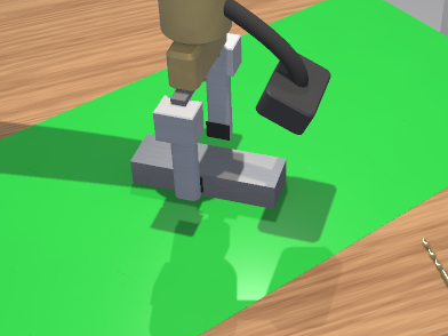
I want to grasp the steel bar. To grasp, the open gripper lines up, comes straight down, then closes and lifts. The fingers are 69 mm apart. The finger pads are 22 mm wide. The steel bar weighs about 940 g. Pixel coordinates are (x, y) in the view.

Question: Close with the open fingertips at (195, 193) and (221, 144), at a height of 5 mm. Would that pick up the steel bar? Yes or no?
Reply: Yes
